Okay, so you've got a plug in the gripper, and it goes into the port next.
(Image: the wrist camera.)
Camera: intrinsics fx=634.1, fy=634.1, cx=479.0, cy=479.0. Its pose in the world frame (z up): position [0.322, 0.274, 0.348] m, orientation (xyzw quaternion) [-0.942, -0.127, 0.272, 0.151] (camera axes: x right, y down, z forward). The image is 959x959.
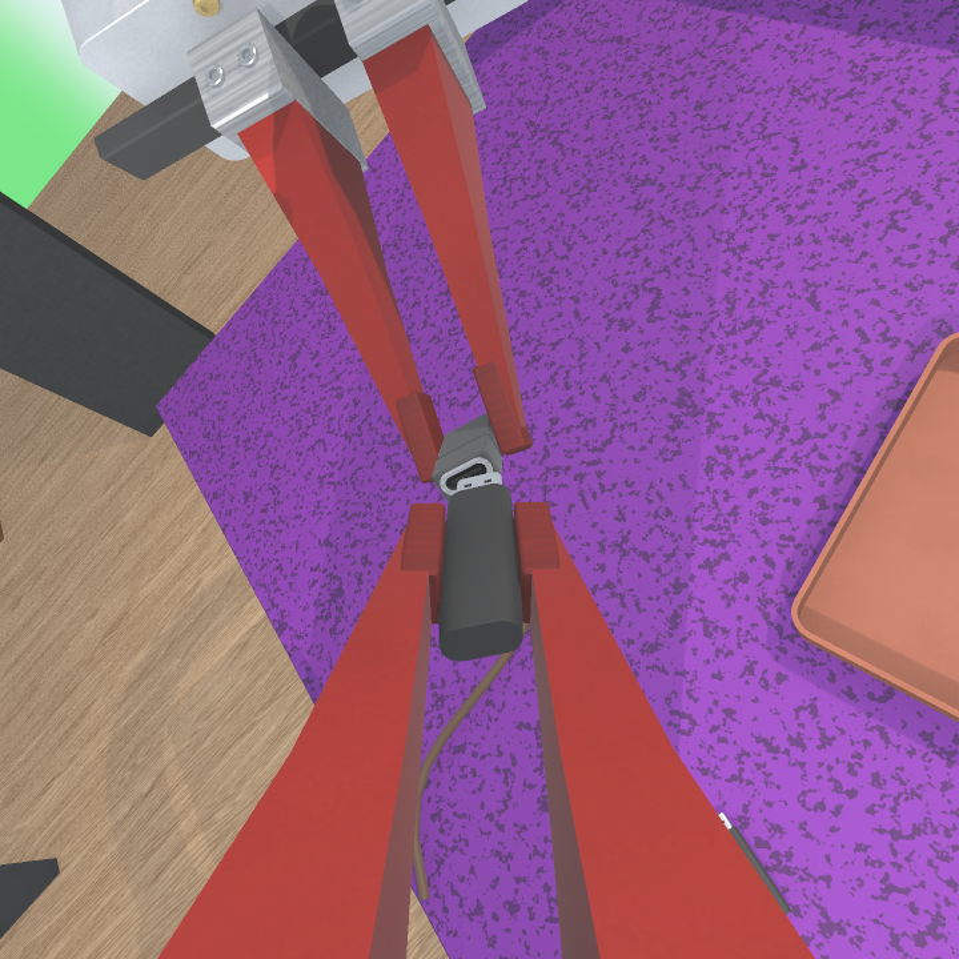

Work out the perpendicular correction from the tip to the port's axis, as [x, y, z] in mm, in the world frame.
[-2.5, -1.8, 0.3]
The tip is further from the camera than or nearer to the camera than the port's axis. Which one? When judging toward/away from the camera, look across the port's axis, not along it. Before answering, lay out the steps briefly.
Tip at x=479, y=480, port at x=466, y=476
Gap along the axis ≈ 4.6 mm
Pushed straight in, it lands at x=480, y=470
Its miss has a component of 8.6 px nearer to the camera
Scale that way ≈ 4.77 px/mm
Offset = 8.6 / 4.77 = 1.8 mm
So: nearer
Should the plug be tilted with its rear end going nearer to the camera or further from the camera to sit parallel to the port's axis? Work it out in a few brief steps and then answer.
If it were straight, the plug would be seen about 25° from end-on
It's seen about 27° from end-on
Its rear end leans 27 - 25 = 2° further from the camera, so its tip points nearer to the camera
So: nearer
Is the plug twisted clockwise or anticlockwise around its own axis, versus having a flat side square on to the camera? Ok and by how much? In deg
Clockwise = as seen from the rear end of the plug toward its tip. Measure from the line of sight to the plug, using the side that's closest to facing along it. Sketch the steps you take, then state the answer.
Across its tip, its midline runs from x=457, y=485 to x=501, y=475
Square to the camera, that would run from x=456, y=481 to x=501, y=480
So it's rolled about 14° anticlockwise
So: anticlockwise, 14 deg
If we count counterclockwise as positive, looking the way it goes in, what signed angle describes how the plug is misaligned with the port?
-16°
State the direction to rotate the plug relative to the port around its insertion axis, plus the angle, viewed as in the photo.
counterclockwise, 16°
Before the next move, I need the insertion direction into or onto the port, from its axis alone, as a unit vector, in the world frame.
[-0.51, 0.60, -0.61]
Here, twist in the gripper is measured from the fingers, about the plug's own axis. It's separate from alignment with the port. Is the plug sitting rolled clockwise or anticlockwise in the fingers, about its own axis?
anticlockwise
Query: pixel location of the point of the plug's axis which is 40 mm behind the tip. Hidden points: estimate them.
x=480, y=625
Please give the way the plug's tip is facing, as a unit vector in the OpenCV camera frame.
[0.00, -0.46, 0.89]
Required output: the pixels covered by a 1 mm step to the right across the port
5.2
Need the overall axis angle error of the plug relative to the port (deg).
5 deg
